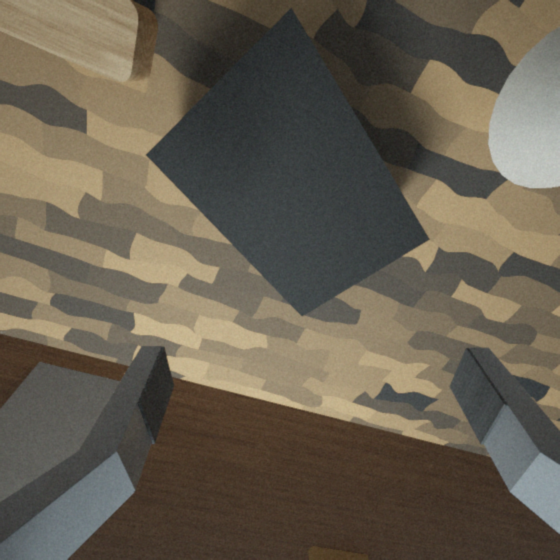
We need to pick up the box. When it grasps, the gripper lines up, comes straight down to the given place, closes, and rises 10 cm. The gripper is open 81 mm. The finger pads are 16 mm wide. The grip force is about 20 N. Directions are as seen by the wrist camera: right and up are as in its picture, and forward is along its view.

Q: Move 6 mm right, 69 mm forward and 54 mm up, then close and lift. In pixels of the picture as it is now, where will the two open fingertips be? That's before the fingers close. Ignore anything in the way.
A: [228, 220] and [392, 221]

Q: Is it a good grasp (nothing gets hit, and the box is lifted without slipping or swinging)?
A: No.

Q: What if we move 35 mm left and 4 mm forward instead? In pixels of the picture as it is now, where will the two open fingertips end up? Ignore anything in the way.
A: [54, 363] and [329, 364]

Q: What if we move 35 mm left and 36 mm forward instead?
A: [111, 342] and [318, 343]

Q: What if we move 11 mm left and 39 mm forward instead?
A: [175, 340] and [377, 341]

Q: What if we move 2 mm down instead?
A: [169, 374] and [457, 375]

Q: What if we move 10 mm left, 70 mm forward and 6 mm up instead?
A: [196, 318] and [359, 318]

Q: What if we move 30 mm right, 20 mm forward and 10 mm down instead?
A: [276, 382] and [512, 382]

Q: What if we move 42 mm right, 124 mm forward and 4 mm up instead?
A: [297, 310] and [418, 311]

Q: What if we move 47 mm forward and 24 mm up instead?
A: [207, 280] and [396, 280]
